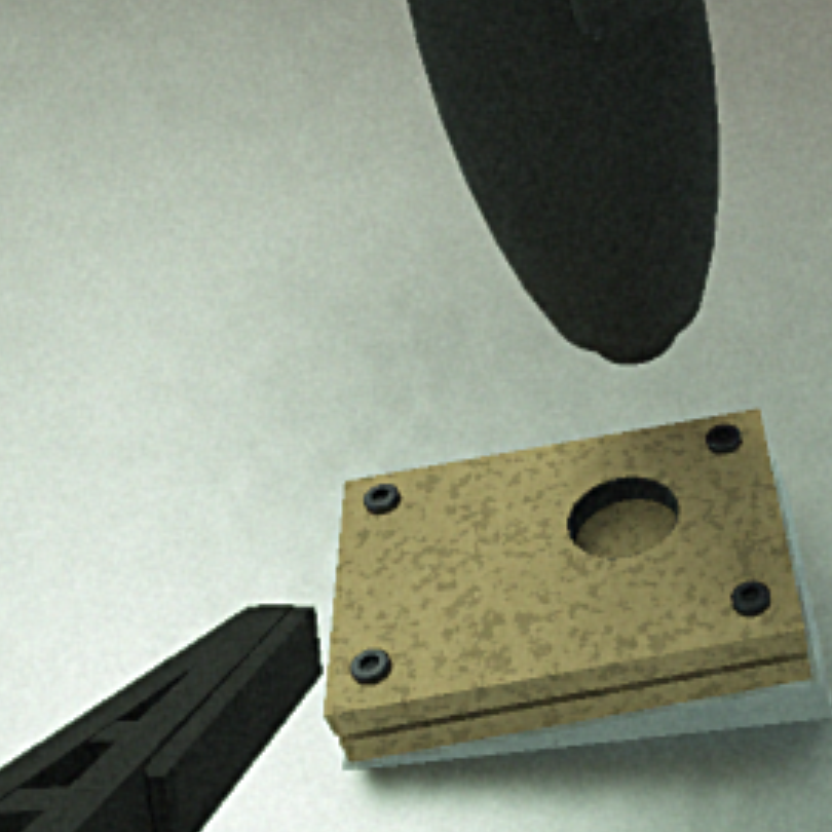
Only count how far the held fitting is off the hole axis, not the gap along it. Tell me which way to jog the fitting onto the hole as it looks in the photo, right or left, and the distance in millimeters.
Left, 7 millimeters
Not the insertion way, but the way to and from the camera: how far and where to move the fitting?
21 mm closer to the camera
